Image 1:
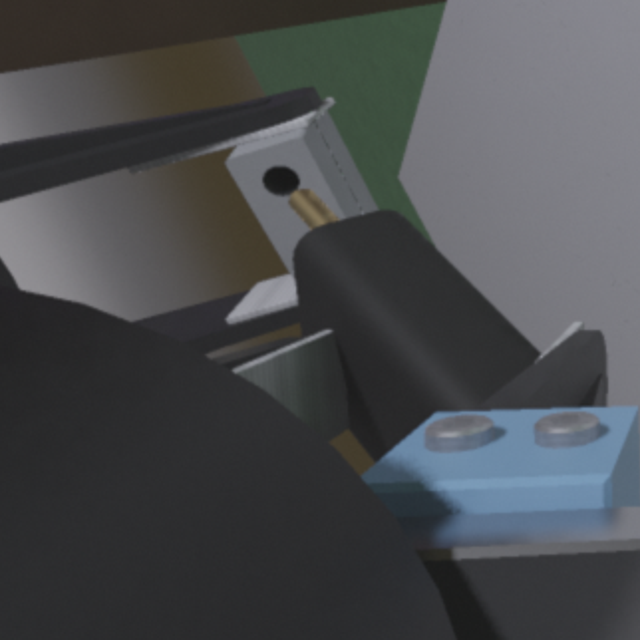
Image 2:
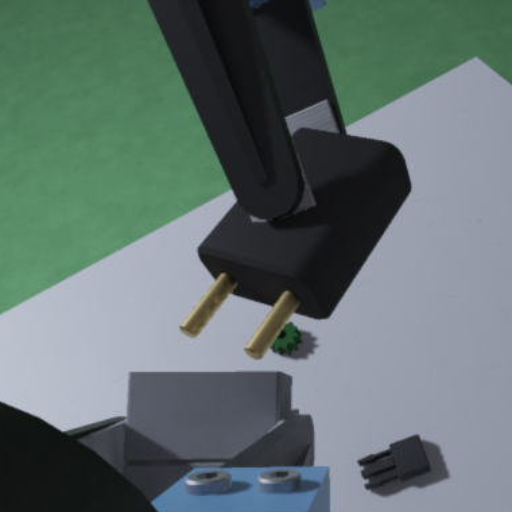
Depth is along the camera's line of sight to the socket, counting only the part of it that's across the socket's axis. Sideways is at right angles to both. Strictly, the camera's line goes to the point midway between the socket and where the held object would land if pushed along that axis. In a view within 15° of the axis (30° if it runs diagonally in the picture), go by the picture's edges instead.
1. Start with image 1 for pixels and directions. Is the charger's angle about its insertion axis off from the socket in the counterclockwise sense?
No.
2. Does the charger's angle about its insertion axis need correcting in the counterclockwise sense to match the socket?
Yes.
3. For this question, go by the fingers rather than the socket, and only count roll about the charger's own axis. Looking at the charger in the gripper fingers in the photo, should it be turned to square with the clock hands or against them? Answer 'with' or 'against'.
against
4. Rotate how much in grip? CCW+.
+16.7°
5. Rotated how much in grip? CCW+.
-16.7°
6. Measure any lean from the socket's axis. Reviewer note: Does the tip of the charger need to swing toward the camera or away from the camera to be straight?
The tip needs to swing 9.1° away from the camera.
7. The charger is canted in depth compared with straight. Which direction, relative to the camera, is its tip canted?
Toward the camera
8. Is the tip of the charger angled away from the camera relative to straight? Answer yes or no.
no
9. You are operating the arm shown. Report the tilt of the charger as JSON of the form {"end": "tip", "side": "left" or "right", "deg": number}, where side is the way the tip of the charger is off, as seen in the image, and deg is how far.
{"end": "tip", "side": "left", "deg": 31.4}
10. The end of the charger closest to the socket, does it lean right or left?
It leans left.
